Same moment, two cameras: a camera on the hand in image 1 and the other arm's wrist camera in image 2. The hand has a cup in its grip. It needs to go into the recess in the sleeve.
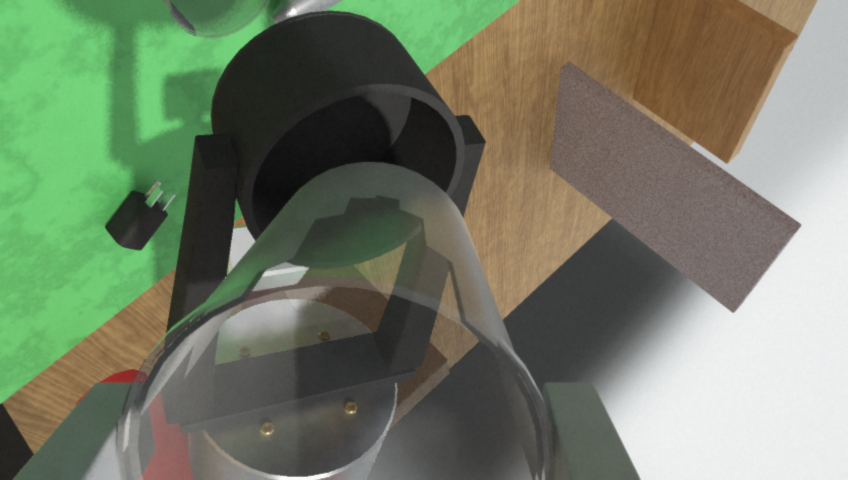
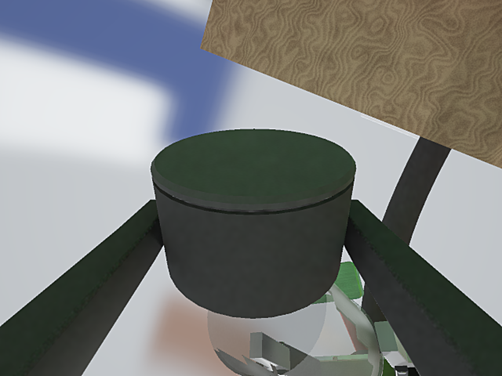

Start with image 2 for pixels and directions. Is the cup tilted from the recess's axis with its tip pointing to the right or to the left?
Left
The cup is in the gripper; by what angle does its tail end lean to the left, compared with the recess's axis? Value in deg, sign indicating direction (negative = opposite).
-26
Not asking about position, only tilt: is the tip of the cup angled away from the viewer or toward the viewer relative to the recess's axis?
Toward
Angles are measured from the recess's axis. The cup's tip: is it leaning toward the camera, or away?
toward
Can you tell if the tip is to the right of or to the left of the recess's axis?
Right
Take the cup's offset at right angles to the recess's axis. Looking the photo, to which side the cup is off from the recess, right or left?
Right
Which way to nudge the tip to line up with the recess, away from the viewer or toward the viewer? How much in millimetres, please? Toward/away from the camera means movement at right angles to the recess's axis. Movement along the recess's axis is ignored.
Away, 6.2 mm
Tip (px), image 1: [372, 258]
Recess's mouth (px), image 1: [359, 185]
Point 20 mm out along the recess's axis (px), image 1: [385, 233]
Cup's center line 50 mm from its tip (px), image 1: [356, 359]
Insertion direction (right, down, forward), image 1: [-0.39, -0.68, 0.62]
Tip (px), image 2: [262, 301]
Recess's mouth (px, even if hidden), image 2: [253, 247]
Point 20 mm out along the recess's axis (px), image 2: [253, 286]
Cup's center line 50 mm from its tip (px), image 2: [303, 333]
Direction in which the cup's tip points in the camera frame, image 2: [-0.45, -0.59, -0.67]
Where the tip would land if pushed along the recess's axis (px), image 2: [262, 258]
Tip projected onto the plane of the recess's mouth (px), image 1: [344, 203]
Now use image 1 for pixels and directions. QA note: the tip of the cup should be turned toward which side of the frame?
Left
